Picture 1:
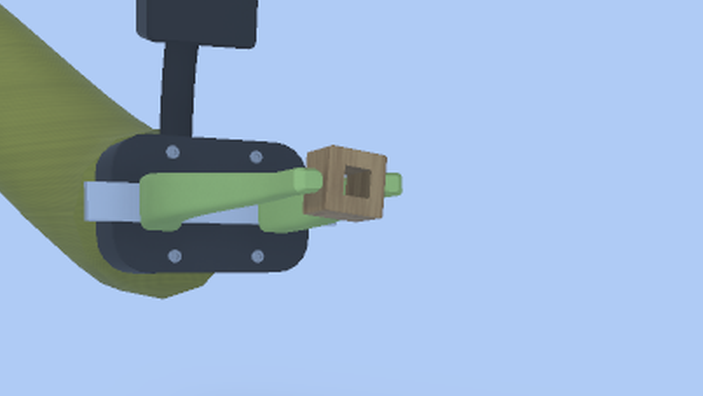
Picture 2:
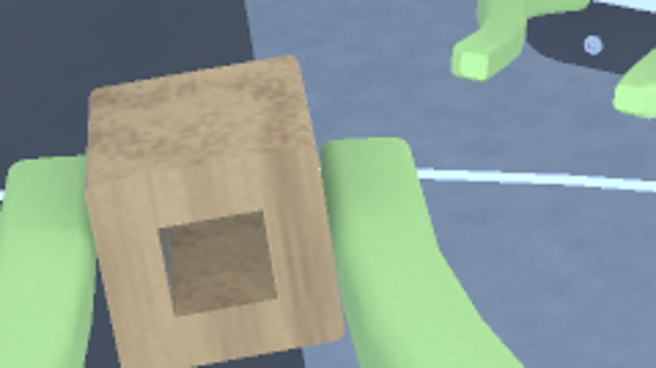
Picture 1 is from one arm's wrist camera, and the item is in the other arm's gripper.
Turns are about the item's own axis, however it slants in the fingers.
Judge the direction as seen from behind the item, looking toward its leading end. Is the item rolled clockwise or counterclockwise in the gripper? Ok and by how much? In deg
Counterclockwise, 6.6°

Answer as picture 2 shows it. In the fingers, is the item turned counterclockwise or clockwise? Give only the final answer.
Counterclockwise

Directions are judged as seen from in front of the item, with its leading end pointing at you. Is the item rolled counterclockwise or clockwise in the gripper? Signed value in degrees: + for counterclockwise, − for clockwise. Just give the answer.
-6.6

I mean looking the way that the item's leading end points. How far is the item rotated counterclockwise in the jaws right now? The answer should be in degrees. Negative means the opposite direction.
6.6
